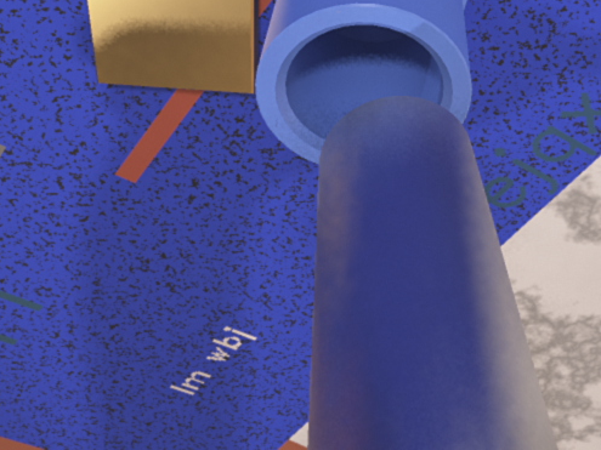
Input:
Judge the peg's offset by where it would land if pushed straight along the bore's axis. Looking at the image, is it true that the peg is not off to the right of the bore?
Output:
No
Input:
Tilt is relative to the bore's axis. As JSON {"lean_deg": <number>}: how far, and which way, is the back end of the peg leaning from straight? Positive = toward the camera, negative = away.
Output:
{"lean_deg": 10}
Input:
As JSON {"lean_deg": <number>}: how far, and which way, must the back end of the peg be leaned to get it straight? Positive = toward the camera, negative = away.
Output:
{"lean_deg": -10}
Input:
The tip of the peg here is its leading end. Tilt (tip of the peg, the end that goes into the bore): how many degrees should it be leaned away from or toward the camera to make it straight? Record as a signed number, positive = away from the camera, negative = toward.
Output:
-10°
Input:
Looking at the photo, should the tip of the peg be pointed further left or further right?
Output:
It should be pointed further right.
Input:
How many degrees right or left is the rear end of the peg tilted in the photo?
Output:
4° right.
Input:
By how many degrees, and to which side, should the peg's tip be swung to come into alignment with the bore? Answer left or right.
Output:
4 degrees, right
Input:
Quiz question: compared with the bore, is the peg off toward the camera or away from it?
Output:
Away from it
